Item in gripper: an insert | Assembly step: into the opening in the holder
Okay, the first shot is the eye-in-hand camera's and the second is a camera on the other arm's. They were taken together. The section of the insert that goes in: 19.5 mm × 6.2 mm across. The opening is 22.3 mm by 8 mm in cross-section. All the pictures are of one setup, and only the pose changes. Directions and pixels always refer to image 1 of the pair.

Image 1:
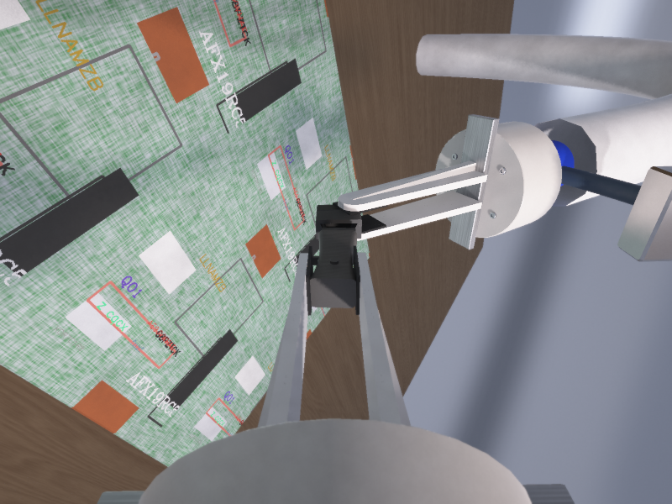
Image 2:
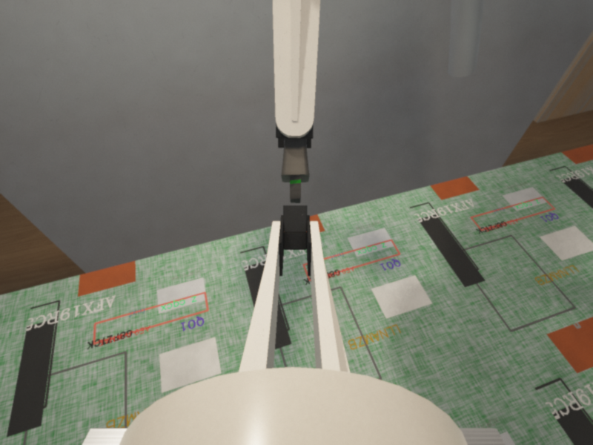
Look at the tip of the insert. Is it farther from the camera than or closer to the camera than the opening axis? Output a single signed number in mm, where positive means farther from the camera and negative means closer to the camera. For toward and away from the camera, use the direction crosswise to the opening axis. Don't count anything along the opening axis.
-0.1
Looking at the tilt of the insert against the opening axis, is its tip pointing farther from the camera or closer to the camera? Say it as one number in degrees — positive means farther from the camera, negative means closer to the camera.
0
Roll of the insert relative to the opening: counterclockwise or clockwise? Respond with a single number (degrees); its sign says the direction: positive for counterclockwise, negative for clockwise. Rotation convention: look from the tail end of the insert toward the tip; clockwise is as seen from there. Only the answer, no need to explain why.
0
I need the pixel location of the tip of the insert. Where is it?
[338, 232]
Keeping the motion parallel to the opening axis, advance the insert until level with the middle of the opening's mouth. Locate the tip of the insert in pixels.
[338, 229]

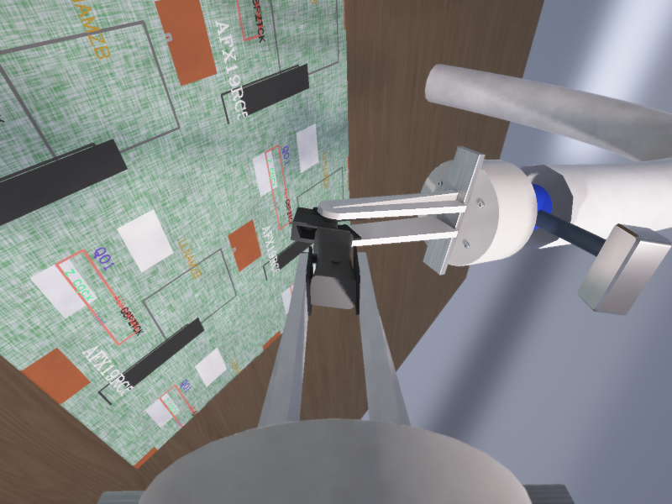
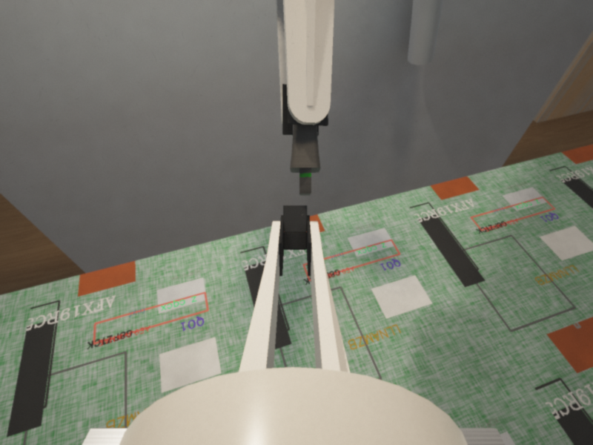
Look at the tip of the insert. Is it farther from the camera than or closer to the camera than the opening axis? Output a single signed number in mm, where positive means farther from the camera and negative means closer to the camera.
-5.5
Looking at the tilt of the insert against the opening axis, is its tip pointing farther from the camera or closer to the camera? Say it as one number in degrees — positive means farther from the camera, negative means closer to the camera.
0
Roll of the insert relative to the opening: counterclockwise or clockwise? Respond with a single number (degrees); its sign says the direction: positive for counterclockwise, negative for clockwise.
-1
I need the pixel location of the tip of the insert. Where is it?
[332, 233]
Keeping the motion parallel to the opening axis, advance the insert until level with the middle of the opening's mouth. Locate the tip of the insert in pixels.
[333, 228]

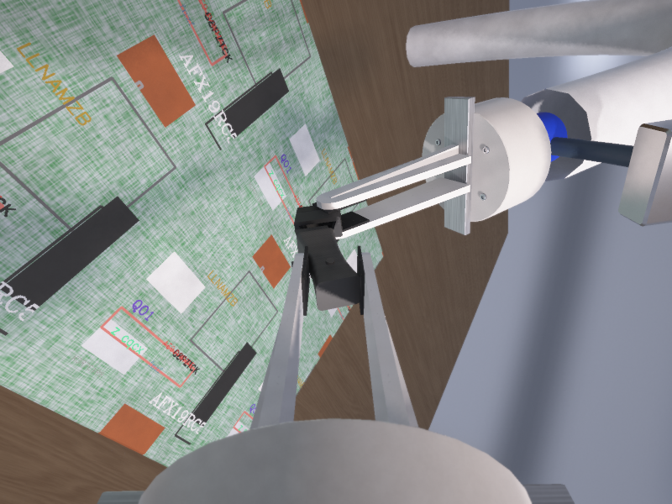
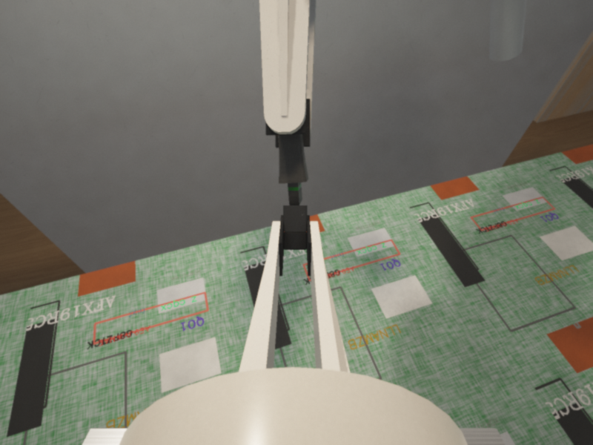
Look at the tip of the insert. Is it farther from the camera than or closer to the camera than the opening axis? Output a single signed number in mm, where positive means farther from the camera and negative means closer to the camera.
0.7
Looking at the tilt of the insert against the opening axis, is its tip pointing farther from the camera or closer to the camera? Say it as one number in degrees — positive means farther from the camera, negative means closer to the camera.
-1
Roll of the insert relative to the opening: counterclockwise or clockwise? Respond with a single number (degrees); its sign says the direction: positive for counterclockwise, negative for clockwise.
-6
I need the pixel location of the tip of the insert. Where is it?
[311, 232]
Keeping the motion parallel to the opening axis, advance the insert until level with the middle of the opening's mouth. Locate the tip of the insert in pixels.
[311, 230]

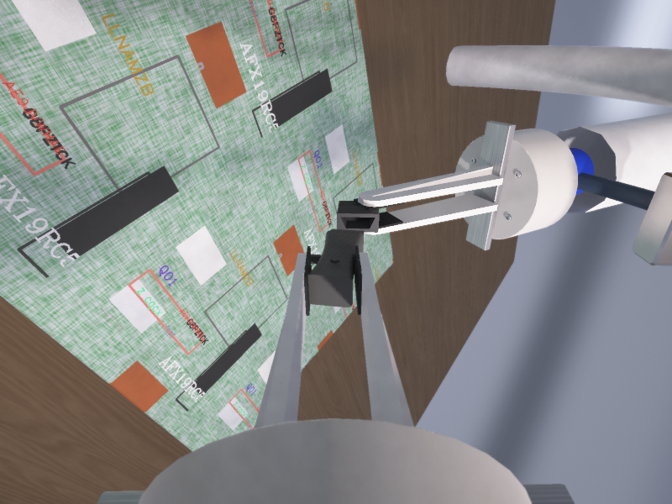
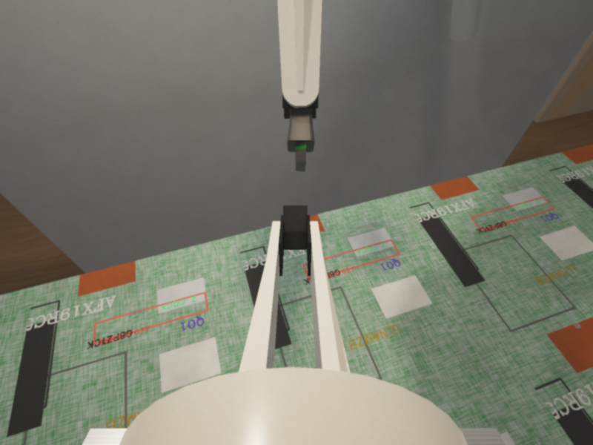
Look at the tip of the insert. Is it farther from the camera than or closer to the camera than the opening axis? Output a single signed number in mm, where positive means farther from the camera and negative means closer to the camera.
-2.8
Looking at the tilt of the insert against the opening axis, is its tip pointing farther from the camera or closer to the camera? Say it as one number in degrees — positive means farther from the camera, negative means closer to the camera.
0
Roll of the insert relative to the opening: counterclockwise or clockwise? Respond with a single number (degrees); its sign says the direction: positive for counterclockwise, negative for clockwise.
0
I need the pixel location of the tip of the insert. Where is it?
[347, 234]
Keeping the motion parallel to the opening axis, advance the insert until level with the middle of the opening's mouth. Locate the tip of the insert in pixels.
[349, 218]

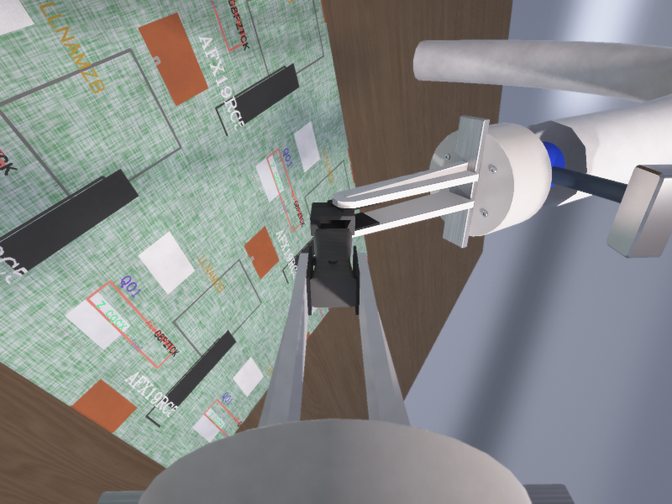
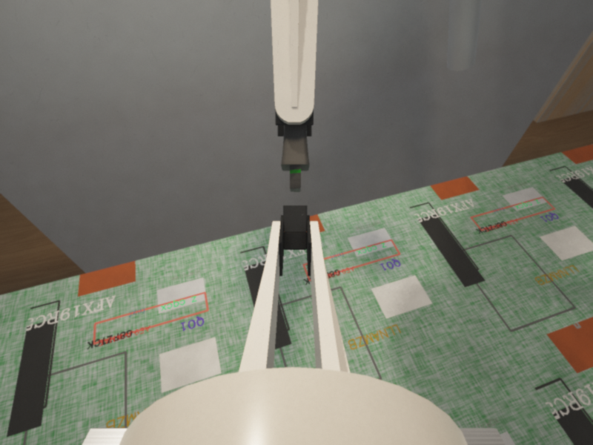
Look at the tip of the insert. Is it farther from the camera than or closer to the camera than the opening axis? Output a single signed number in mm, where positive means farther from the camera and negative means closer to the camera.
0.0
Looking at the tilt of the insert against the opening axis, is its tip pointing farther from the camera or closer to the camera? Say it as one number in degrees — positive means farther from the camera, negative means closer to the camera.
0
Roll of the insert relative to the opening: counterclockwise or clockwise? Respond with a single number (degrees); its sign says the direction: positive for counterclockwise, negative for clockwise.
0
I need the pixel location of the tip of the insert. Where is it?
[332, 233]
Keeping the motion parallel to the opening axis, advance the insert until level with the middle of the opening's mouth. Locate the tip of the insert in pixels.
[332, 226]

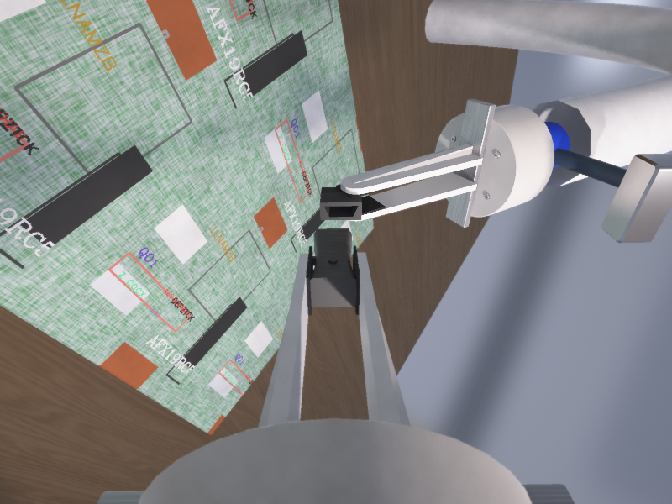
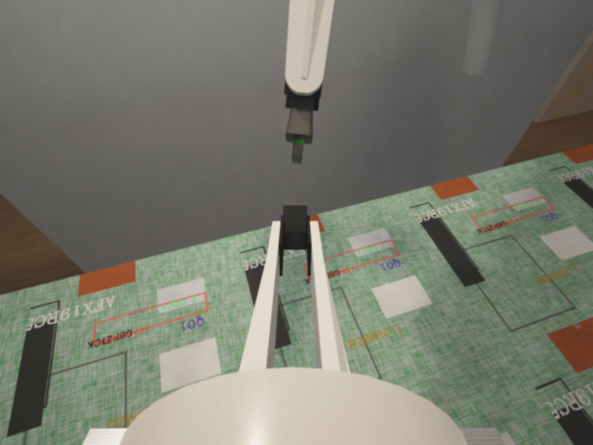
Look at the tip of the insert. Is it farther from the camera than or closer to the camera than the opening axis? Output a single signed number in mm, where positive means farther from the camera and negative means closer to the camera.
-0.8
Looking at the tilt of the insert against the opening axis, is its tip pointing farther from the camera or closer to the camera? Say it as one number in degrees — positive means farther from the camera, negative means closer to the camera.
6
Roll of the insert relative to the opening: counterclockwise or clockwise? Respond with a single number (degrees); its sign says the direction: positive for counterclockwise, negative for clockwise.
0
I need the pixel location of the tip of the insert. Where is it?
[332, 233]
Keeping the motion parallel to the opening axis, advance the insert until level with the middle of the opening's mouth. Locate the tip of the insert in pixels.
[333, 210]
